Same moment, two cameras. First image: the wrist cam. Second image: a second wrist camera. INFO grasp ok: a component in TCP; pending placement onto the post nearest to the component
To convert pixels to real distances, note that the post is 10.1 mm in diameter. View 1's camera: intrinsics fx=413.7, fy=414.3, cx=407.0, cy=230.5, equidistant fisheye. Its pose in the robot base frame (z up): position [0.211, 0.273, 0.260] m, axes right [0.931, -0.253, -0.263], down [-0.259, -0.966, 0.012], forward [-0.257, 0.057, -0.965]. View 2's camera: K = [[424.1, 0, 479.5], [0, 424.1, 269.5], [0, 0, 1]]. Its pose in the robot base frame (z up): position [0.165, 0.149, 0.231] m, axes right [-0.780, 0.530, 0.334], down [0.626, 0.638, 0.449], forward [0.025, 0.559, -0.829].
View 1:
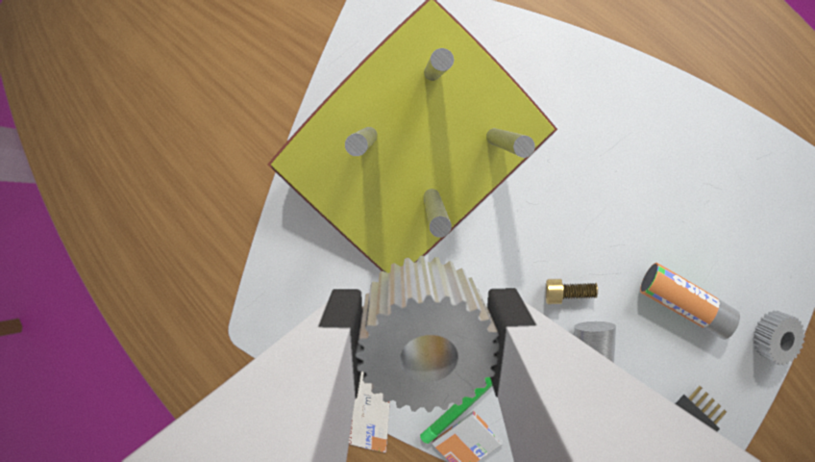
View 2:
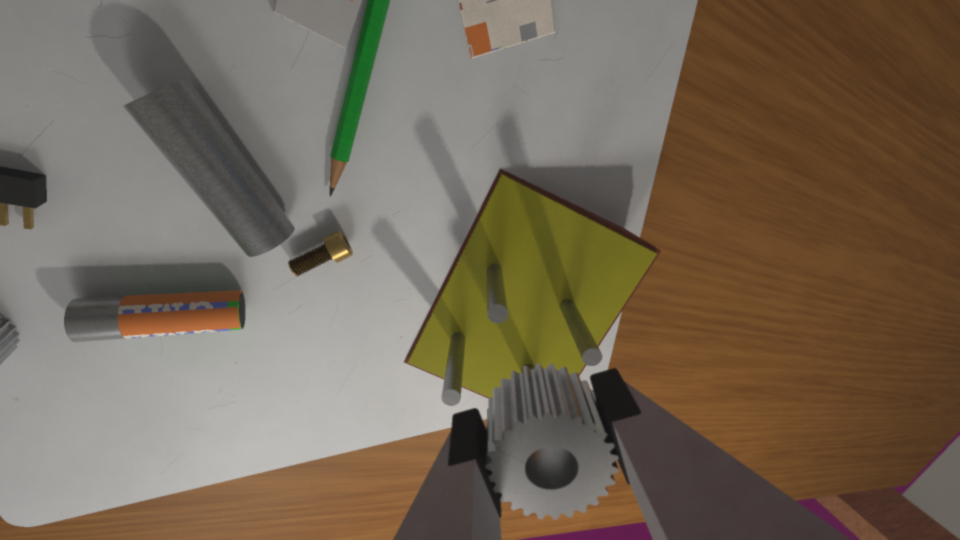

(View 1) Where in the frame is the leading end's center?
[422, 311]
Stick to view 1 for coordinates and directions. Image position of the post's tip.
[440, 226]
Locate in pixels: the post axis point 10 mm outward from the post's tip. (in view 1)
[442, 233]
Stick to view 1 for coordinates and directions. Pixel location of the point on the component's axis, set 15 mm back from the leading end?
[426, 341]
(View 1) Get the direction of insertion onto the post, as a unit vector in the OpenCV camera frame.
[-0.01, -0.29, 0.96]
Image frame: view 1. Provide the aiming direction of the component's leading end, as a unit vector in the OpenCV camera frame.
[-0.03, -0.30, 0.95]
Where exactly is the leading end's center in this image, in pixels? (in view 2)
[542, 411]
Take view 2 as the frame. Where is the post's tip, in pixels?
[497, 313]
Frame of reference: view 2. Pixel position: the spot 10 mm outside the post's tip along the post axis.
[498, 322]
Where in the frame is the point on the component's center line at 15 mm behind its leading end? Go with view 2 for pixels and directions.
[548, 447]
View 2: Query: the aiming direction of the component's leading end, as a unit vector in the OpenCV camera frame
[0.03, -0.31, 0.95]
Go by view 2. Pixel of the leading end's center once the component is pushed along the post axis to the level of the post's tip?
[519, 305]
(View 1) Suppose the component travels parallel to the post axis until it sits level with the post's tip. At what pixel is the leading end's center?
[415, 228]
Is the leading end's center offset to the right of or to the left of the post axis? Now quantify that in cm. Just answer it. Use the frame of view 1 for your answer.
1.12 cm left
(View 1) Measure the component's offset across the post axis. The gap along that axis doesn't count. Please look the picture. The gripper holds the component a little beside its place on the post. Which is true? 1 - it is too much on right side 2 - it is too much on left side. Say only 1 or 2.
2
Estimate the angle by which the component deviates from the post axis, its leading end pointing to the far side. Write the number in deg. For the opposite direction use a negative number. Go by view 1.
-1
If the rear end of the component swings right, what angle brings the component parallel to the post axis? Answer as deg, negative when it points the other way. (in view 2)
2
